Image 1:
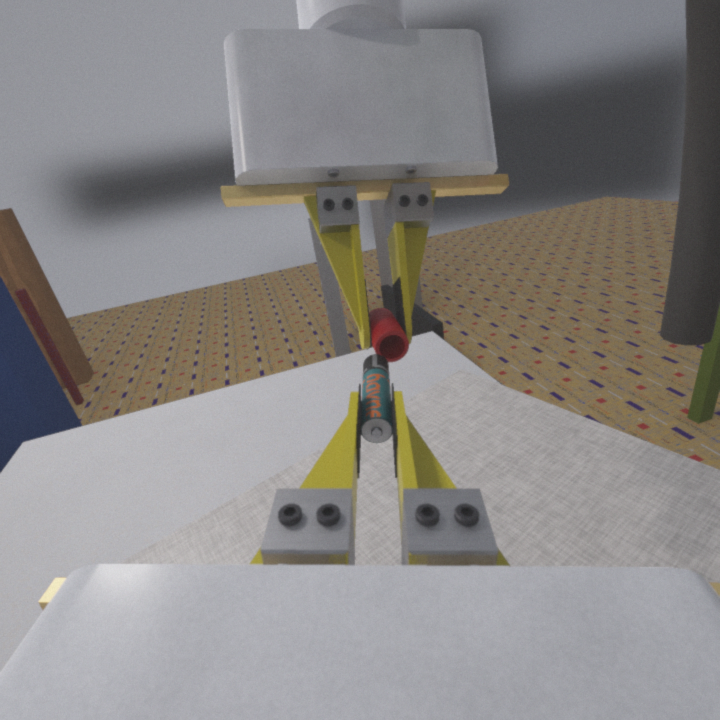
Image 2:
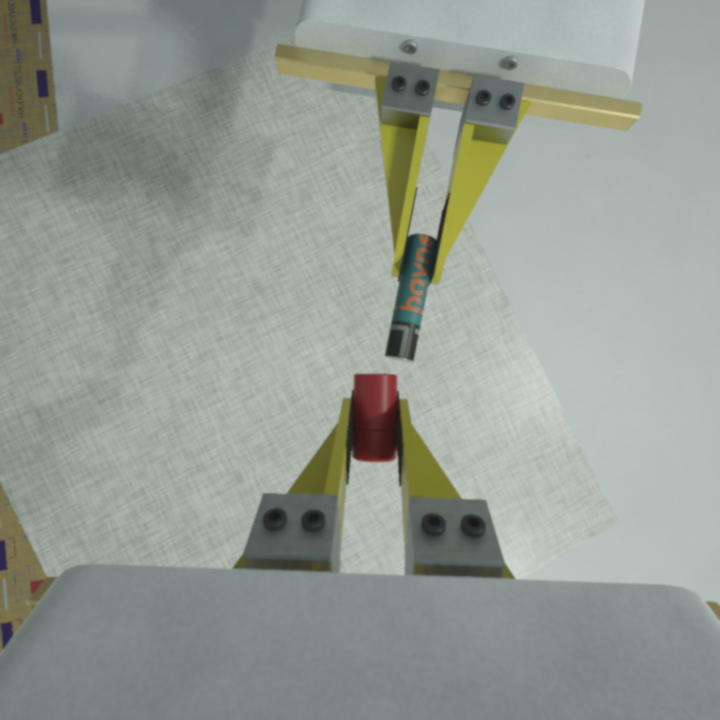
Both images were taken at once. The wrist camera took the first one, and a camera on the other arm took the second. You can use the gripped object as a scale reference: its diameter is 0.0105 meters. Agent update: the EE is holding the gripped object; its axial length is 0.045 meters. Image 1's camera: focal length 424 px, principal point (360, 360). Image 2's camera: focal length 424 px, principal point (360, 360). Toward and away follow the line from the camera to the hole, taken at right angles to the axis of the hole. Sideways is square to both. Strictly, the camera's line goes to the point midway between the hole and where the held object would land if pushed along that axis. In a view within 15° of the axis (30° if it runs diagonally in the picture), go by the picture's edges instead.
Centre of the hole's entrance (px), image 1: (392, 347)
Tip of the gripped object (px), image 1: (375, 365)
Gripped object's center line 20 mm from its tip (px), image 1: (376, 390)
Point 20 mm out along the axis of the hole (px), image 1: (403, 369)
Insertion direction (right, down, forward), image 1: [-0.15, -0.45, 0.88]
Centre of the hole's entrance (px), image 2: (375, 374)
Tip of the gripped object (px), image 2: (398, 359)
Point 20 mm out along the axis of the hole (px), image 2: (376, 315)
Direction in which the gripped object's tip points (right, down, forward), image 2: [-0.20, 0.98, -0.08]
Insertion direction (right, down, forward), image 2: [-0.02, 1.00, -0.08]
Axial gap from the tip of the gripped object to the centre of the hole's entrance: 5.5 mm
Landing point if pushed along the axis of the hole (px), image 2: (398, 375)
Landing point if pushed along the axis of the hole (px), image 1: (373, 358)
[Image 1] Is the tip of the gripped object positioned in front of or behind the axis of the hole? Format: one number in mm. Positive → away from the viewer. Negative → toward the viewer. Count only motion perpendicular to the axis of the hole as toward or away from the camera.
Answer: 1.4
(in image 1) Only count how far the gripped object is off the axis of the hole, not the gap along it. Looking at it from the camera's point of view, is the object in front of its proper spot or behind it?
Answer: behind
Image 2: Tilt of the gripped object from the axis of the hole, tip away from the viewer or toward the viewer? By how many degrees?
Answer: 1° toward
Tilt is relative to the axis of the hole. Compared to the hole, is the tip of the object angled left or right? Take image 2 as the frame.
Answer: Left.
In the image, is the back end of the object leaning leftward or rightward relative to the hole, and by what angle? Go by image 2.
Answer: Rightward, 10°
